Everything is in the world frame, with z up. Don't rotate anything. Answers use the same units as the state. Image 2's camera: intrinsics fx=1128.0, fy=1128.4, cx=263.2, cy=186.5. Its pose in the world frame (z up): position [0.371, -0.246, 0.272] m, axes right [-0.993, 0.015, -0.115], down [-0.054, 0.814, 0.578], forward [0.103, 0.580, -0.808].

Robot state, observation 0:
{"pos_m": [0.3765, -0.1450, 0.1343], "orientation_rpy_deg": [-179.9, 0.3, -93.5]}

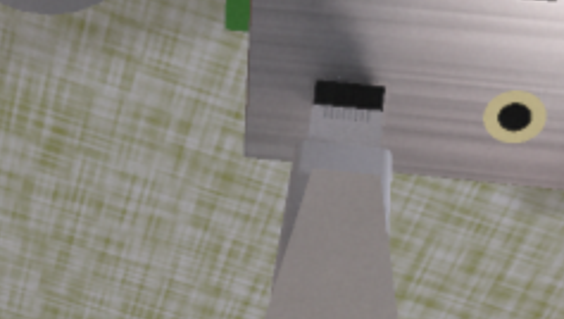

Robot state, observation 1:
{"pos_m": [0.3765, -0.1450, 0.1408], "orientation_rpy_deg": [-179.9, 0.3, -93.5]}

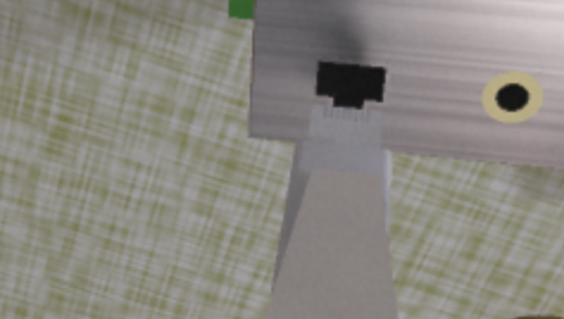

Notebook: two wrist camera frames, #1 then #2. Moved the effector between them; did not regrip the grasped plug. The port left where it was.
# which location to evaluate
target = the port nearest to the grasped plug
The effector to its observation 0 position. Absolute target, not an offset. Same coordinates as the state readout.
[0.3765, -0.1450, 0.1343]
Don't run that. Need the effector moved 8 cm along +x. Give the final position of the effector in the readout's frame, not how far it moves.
[0.4565, -0.1450, 0.1408]
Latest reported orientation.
[-179.9, 0.3, -93.5]
